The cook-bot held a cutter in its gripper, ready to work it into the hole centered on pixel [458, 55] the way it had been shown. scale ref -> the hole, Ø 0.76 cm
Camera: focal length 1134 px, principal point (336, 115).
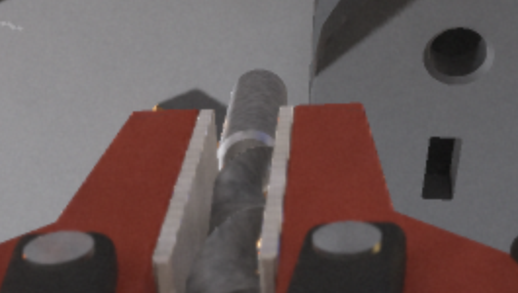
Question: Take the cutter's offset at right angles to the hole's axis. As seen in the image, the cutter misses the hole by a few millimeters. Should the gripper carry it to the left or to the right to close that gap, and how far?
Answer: To the right, 25.7 mm
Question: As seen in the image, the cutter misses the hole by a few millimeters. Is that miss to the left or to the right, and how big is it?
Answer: To the left, 25.7 mm
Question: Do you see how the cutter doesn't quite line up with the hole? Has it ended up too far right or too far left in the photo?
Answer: It's ended up too far left.
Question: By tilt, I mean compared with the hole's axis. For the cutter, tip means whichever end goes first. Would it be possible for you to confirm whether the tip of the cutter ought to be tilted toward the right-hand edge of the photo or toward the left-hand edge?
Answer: It ought to be tilted toward the right-hand edge.
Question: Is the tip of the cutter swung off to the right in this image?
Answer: No.
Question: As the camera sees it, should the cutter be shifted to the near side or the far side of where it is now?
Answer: the near side
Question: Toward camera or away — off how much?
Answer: 2.1 mm away from the camera.
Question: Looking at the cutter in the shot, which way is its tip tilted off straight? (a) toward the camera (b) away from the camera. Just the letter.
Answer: b
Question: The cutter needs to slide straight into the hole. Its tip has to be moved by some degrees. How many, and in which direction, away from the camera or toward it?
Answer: 21 degrees, toward the camera.
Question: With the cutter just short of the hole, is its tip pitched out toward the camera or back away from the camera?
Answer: Back away from the camera
